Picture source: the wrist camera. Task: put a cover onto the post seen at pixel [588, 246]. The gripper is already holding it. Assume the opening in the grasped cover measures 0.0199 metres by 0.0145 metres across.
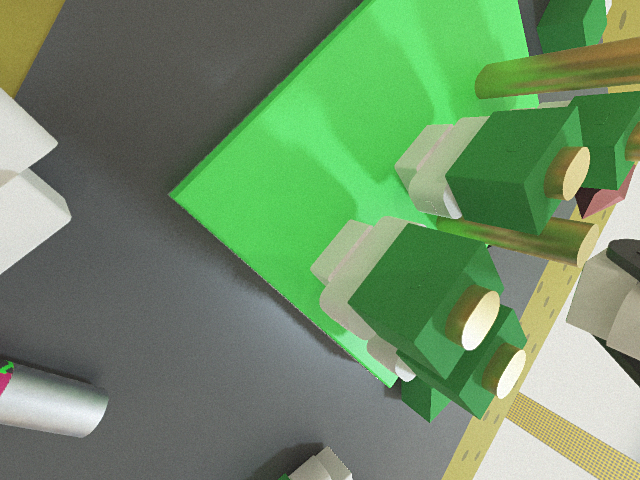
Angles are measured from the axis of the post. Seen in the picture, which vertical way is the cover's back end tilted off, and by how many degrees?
Down, 5°
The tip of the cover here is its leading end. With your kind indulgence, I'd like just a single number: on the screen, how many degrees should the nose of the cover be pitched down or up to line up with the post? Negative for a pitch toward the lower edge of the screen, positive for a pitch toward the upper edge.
-5°
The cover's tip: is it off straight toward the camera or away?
Toward, by 3°.
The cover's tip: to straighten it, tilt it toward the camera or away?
Away, by 3°.
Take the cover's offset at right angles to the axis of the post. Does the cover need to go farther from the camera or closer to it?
Farther from the camera, by 19 mm.
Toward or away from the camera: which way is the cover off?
Toward the camera
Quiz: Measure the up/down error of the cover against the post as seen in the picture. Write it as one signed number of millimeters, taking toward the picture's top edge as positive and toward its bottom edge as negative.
-12 mm
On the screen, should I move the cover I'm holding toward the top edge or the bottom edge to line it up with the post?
top
